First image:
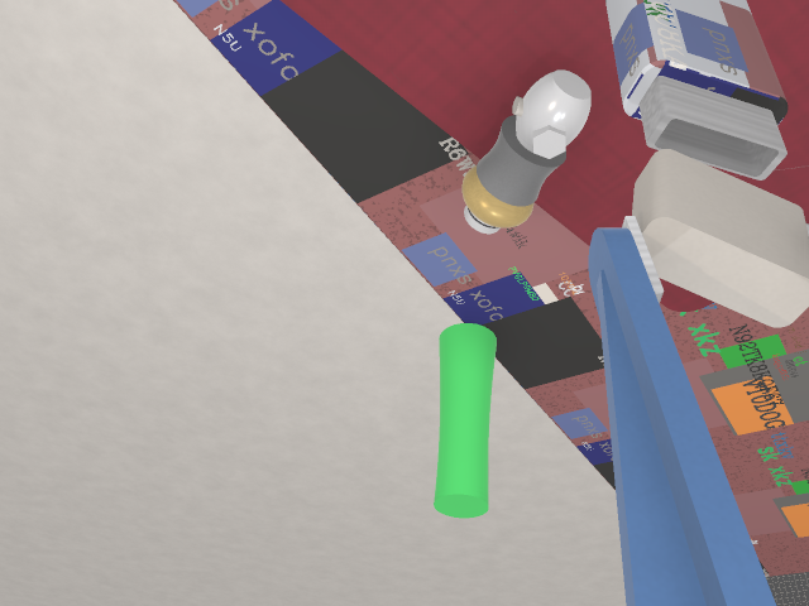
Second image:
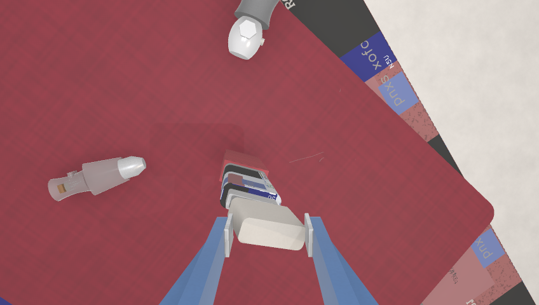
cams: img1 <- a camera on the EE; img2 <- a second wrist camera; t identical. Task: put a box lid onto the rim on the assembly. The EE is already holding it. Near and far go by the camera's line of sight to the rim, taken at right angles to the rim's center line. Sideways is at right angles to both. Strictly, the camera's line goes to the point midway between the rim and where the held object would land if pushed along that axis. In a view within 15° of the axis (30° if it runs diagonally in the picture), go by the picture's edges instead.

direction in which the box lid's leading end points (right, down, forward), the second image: [-0.31, -0.26, 0.91]
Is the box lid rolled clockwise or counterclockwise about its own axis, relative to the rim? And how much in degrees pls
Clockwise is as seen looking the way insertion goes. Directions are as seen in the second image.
0°
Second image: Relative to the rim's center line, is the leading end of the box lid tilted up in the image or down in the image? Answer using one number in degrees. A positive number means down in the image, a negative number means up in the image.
-9
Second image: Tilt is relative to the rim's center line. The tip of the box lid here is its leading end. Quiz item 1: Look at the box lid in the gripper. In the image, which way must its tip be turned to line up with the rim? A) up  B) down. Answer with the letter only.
B
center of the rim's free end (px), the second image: [252, 207]
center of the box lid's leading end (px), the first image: [717, 199]
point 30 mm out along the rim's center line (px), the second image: [257, 226]
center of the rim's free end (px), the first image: [716, 148]
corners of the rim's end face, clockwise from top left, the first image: [666, 113], [790, 151], [763, 181], [644, 145]
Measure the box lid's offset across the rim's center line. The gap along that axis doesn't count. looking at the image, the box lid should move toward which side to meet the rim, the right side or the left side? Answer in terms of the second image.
the left side
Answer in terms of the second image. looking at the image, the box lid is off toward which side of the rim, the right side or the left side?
the right side
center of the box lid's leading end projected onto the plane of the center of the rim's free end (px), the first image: [704, 151]
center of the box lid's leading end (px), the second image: [259, 212]
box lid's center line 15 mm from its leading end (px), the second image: [269, 228]
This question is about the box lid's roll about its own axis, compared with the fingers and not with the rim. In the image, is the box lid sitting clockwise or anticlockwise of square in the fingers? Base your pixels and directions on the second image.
clockwise
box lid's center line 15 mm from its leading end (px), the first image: [720, 252]
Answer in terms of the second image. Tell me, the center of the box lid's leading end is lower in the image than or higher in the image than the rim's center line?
higher
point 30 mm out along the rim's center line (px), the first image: [752, 275]
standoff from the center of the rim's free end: 13 mm
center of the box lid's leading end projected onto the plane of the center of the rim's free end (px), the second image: [256, 205]
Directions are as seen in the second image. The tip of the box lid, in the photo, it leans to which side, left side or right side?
left
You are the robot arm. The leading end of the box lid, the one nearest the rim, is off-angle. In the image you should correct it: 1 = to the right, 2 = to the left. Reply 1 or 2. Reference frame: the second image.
1
